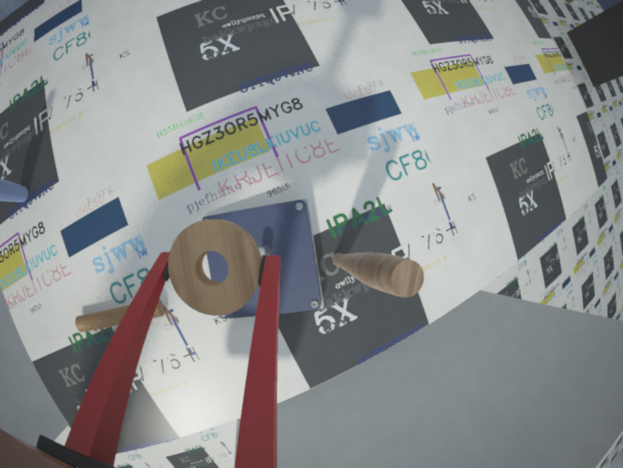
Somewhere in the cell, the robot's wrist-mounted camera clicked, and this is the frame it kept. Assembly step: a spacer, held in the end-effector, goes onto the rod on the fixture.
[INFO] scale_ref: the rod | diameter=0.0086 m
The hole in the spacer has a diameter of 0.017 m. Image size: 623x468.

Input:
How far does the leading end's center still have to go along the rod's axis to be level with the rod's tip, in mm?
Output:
Can't tell exactly at this size: probably 71 to 95 mm. A closer look would help.
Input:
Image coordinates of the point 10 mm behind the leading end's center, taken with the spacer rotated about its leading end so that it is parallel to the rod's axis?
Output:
(210, 268)
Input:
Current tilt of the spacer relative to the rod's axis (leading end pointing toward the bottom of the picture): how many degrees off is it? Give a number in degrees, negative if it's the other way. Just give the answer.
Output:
-2
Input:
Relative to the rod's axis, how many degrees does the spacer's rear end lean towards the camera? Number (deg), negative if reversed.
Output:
5
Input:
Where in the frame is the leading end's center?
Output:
(218, 265)
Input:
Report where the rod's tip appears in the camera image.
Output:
(260, 252)
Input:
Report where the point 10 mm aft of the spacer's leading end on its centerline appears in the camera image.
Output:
(211, 268)
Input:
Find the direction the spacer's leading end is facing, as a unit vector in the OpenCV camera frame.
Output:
[-0.01, -0.04, 1.00]
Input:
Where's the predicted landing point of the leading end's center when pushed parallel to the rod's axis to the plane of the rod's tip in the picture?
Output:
(259, 250)
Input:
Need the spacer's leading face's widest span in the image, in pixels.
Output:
91
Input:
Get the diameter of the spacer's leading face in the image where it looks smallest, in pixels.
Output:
84
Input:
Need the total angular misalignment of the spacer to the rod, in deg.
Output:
5
